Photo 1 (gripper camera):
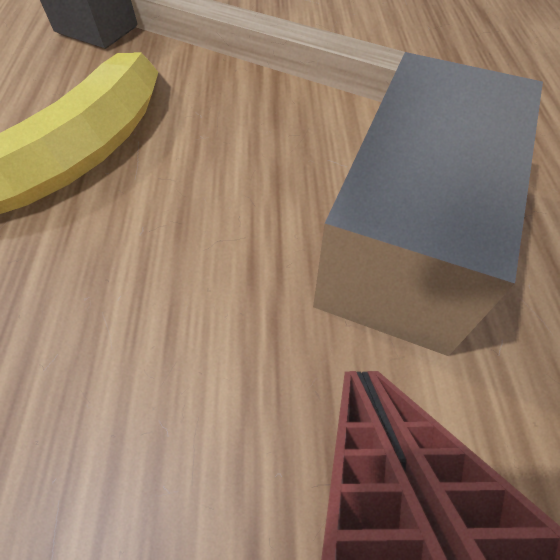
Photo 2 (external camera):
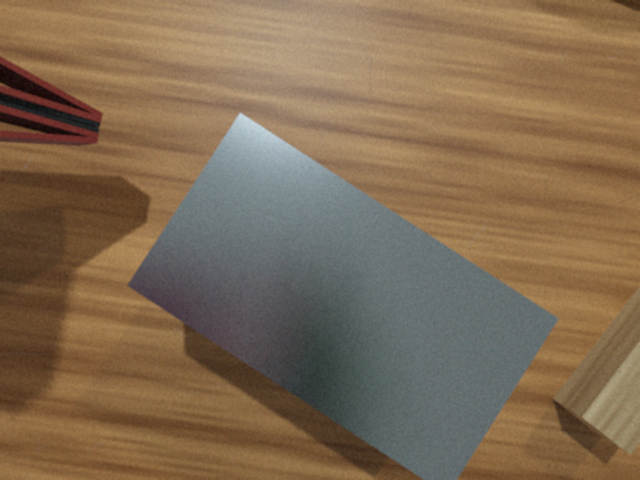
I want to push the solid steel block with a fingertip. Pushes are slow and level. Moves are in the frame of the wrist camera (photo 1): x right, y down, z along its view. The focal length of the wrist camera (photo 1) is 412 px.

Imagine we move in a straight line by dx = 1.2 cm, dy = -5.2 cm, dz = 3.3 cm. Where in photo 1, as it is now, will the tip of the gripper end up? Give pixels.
[374, 235]

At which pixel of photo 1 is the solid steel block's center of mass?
[425, 196]

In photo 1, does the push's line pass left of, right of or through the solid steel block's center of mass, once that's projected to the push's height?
Left of it

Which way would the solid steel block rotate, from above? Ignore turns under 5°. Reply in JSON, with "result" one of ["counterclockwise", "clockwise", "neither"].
{"result": "clockwise"}

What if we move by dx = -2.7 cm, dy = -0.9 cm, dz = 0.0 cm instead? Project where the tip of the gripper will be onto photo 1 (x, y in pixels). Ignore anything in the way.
[271, 368]

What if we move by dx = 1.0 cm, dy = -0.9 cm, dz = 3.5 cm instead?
[368, 349]
